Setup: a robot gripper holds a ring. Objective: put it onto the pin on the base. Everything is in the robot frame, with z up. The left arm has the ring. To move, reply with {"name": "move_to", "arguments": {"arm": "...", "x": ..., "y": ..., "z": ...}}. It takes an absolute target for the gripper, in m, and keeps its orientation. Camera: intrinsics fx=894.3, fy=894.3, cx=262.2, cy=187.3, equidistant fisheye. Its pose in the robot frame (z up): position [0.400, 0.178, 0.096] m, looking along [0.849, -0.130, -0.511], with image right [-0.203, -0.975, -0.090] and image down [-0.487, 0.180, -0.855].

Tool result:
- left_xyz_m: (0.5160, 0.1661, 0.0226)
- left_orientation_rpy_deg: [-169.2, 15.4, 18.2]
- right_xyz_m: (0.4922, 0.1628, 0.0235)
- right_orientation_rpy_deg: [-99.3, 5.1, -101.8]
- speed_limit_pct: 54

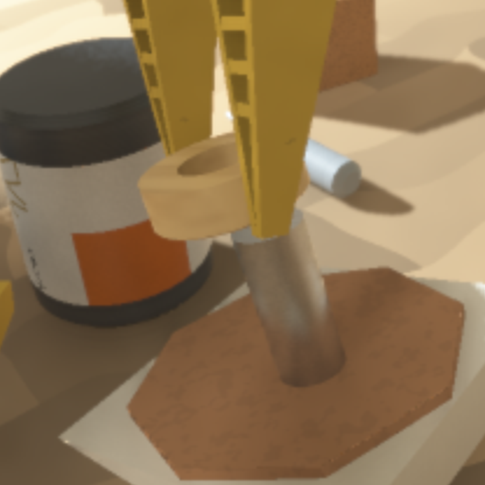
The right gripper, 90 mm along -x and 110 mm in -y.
{"name": "move_to", "arguments": {"arm": "right", "x": 0.4022, "y": 0.0528, "z": 0.0235}}
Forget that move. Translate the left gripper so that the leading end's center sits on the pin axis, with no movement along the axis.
{"name": "move_to", "arguments": {"arm": "left", "x": 0.5200, "y": 0.1618, "z": 0.0226}}
